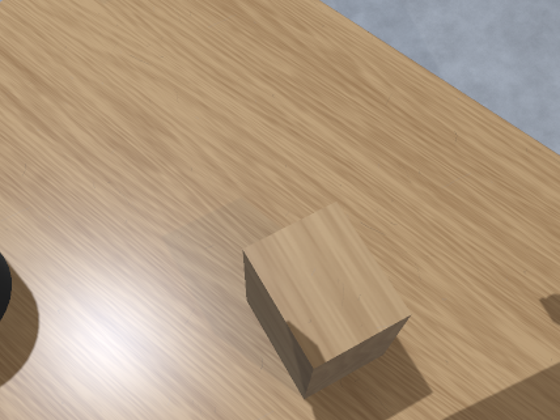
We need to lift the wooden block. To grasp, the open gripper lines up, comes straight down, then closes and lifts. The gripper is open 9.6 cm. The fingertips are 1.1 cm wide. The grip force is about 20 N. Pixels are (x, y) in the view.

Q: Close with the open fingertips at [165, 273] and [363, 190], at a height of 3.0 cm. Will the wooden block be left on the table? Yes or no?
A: Yes
